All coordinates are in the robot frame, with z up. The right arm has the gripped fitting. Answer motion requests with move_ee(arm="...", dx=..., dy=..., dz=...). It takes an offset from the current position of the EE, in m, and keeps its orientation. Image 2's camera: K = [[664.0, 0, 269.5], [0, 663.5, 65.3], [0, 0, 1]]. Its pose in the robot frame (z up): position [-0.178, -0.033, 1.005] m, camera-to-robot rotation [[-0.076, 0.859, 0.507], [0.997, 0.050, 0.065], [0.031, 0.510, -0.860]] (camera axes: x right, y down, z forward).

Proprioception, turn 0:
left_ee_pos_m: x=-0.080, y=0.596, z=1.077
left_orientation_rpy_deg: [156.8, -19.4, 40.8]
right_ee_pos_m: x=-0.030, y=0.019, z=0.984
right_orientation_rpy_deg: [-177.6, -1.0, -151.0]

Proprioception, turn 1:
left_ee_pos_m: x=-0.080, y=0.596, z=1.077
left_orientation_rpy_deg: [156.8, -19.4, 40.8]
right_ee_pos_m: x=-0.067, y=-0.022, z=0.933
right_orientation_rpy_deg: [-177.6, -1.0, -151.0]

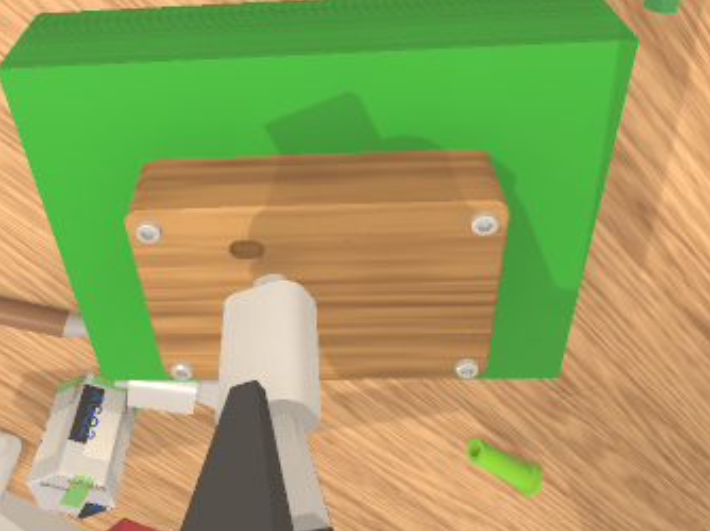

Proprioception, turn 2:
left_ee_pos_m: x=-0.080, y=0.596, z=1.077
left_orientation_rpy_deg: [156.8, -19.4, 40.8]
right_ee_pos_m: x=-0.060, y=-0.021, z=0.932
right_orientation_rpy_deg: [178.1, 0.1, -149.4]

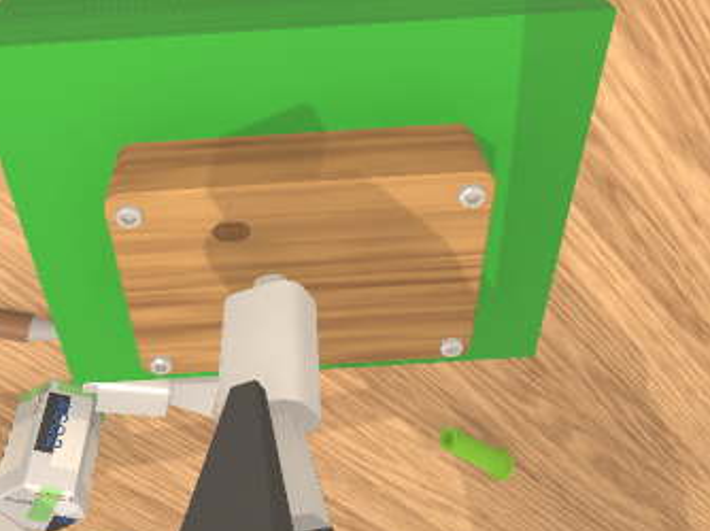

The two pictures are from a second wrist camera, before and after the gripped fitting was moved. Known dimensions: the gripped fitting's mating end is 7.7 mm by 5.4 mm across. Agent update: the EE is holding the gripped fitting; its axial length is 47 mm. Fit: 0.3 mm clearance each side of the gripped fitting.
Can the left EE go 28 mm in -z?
move_ee(arm="left", dx=0.000, dy=0.000, dz=-0.028)
